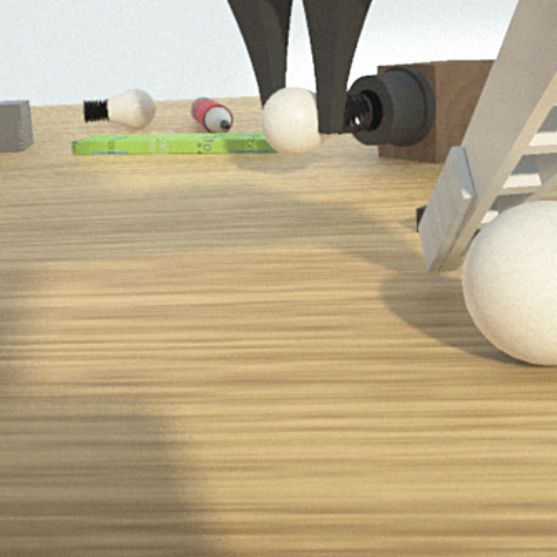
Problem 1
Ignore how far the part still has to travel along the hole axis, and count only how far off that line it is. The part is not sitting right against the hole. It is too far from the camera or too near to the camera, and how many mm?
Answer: Too near to the camera, by 2 mm.
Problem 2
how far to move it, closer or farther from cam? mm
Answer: farther, 2 mm
